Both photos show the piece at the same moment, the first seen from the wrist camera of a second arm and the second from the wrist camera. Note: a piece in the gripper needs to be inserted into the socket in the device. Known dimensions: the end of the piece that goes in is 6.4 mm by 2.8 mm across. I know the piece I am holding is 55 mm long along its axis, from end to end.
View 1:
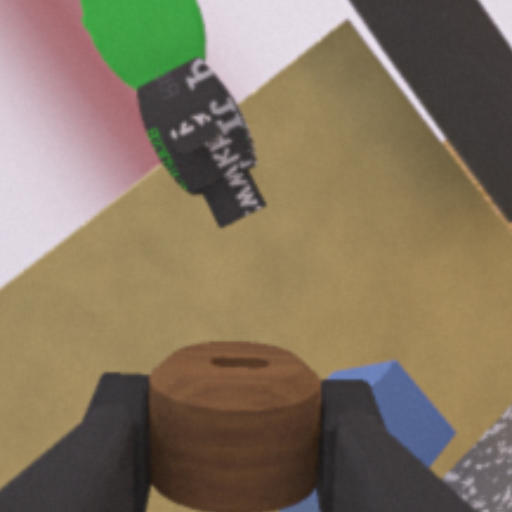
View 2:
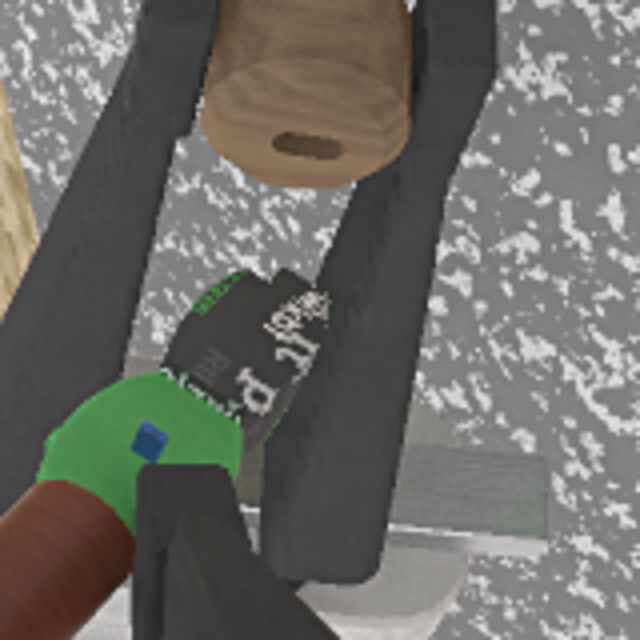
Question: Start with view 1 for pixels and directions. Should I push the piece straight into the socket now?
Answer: No. Tilt the piece's rear end 29 deg right and 15 deg towards the camera, pivoting on its leading end. Turn it 3 deg counterclockwise, as seen from its rear end. Move the piece 1.9 mm towards the camera. Then slide it straight in.

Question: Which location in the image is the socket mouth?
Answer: [240, 362]

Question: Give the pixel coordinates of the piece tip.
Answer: [243, 217]

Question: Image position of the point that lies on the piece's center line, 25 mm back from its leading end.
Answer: [152, 35]

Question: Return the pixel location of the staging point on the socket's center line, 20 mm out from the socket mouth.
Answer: [243, 203]

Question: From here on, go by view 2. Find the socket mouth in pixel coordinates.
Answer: [308, 146]

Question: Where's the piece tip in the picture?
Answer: [303, 290]

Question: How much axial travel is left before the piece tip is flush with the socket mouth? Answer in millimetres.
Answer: 17.9 mm

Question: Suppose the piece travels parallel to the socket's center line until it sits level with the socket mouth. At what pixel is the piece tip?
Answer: [312, 135]

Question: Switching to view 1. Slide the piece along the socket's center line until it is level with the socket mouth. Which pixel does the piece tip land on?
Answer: [240, 357]

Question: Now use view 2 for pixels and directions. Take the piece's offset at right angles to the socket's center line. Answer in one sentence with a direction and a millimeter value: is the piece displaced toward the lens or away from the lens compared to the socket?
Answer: It is displaced 1.8 mm toward the lens.

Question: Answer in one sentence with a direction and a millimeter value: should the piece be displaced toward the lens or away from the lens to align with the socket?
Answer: It should be displaced 1.8 mm away from the lens.
